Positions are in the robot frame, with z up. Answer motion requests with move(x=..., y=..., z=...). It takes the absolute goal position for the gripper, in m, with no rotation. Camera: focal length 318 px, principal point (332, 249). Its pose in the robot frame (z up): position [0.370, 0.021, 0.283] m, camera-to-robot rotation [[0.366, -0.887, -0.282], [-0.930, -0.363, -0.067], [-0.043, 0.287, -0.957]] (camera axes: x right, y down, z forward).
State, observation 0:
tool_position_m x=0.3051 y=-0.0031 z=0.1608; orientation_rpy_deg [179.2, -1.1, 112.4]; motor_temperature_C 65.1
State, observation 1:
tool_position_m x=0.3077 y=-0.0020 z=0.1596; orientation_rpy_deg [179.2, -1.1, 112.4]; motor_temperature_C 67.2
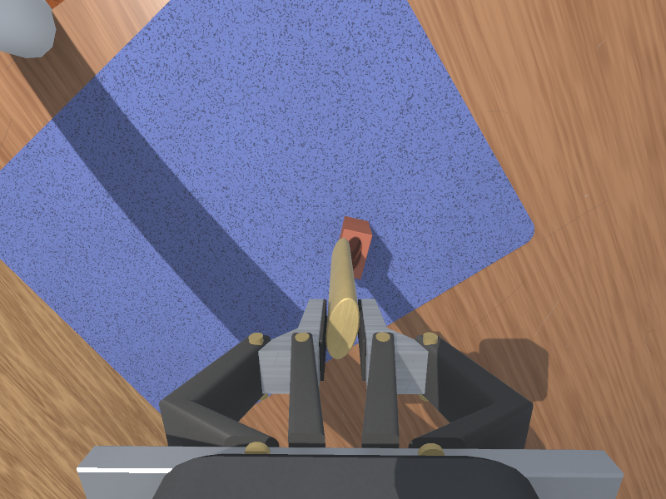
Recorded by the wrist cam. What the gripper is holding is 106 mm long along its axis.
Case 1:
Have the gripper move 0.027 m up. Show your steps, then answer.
Now at x=0.3077 y=-0.0020 z=0.1596
Move by x=0.0000 y=0.0000 z=0.0270
x: 0.3077 + 0.0000 = 0.3077
y: -0.0020 + 0.0000 = -0.0020
z: 0.1596 + 0.0270 = 0.1866
Answer: move(x=0.3077, y=-0.0020, z=0.1866)
